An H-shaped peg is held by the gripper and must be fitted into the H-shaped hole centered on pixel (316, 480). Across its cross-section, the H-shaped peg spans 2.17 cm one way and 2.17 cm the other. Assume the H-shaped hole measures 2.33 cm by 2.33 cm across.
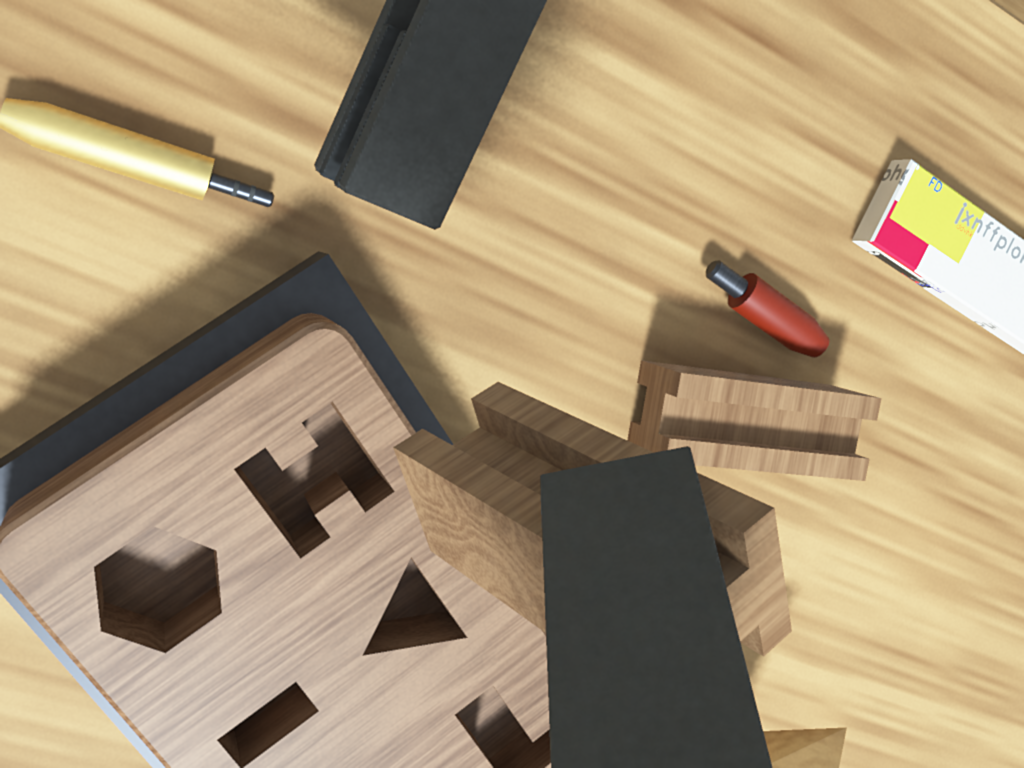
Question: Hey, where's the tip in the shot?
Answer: (464, 466)
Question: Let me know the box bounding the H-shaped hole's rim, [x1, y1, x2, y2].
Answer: [240, 407, 388, 553]
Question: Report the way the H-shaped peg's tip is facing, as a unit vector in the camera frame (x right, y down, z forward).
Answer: [-0.61, -0.28, 0.74]
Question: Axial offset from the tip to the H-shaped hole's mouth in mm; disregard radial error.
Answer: 42.4 mm
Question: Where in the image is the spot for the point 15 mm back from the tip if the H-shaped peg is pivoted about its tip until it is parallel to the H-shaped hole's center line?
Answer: (491, 489)
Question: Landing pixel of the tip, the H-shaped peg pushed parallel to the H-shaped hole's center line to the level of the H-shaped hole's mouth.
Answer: (406, 418)
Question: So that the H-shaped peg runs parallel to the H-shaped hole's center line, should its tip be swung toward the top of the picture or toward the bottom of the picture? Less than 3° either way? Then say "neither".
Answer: down
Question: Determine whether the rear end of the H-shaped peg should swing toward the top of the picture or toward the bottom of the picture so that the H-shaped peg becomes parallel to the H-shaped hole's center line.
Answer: up
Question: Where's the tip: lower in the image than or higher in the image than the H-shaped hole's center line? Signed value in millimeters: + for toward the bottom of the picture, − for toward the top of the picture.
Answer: -11.5
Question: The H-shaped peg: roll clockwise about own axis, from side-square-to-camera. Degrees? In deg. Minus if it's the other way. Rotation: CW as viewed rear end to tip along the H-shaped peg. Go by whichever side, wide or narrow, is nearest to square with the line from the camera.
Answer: +34
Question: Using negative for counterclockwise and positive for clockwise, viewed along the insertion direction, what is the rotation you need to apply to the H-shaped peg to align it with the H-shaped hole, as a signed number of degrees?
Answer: -10°
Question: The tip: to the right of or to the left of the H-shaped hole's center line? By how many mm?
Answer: right, 18.7 mm
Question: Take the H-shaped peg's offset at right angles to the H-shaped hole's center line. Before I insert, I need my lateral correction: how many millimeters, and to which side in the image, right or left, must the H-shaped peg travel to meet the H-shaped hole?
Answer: 18.7 mm, left
